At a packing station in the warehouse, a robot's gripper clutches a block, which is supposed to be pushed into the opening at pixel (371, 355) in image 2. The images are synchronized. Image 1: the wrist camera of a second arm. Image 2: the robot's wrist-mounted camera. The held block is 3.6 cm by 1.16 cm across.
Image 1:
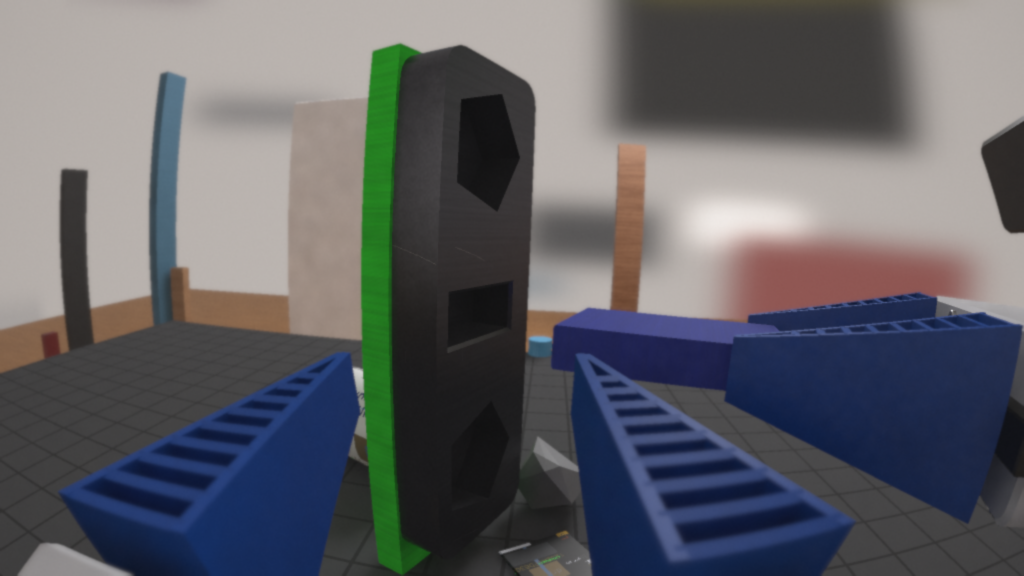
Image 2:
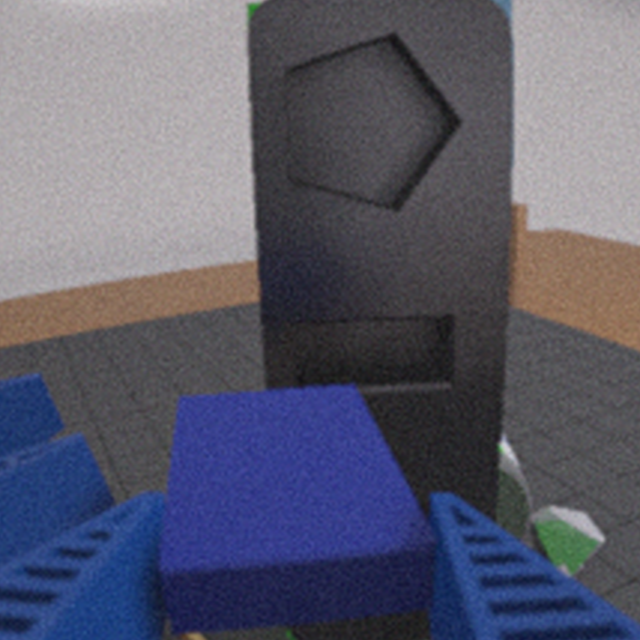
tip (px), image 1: (570, 334)
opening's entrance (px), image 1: (483, 313)
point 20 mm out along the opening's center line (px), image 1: (530, 320)
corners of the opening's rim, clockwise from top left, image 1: (450, 295), (511, 283), (509, 327), (449, 348)
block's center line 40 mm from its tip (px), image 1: (709, 349)
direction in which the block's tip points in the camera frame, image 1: [-0.92, -0.09, 0.37]
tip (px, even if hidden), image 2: (268, 415)
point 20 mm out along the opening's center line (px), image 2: (379, 381)
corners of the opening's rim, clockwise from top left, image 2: (289, 326), (450, 319), (449, 384), (293, 392)
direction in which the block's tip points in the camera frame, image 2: [-0.20, -0.36, 0.91]
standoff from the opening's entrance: 45.4 mm
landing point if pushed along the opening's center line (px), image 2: (275, 349)
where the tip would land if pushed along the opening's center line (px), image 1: (442, 314)
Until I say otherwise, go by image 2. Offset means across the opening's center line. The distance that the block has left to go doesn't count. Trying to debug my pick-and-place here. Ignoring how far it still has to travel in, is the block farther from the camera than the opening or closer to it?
Closer
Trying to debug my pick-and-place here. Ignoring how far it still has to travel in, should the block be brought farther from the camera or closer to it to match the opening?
Farther
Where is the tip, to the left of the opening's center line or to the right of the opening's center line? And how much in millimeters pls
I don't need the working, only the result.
left, 25.7 mm
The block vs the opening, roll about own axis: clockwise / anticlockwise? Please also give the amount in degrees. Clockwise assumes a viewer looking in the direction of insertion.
clockwise, 1 deg
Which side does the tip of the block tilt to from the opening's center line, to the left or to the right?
left
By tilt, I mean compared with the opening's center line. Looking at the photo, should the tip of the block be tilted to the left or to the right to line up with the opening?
To the right.
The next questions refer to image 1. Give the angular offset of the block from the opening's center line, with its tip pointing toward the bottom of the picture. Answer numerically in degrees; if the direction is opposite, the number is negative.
1
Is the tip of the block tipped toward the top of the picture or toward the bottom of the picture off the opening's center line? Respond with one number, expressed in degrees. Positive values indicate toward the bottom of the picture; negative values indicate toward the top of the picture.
1
